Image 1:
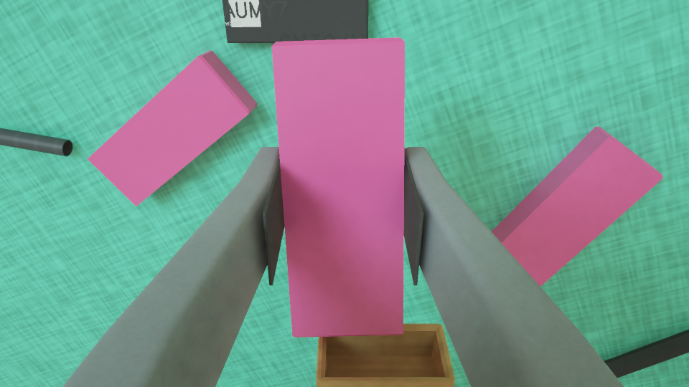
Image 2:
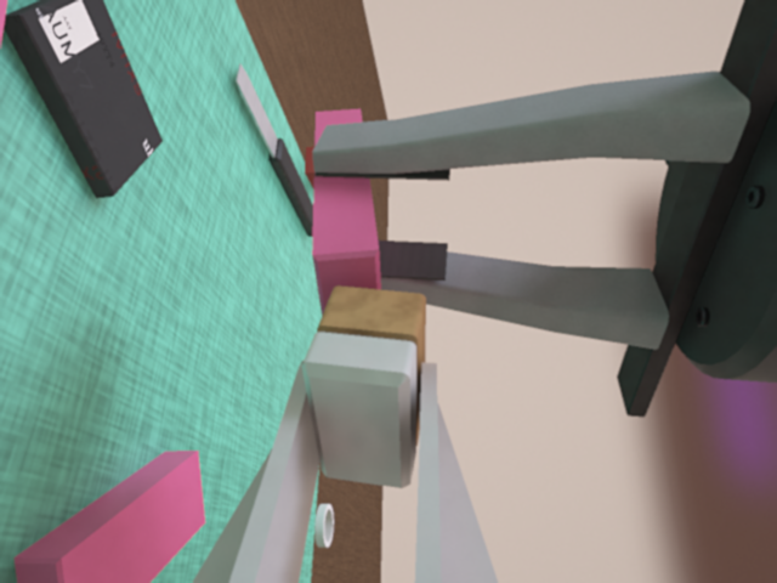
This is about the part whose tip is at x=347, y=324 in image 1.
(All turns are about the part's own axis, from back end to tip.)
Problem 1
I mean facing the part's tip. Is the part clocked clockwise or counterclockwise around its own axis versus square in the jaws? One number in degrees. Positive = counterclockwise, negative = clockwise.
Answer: 0
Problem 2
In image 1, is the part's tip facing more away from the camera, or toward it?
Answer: Away
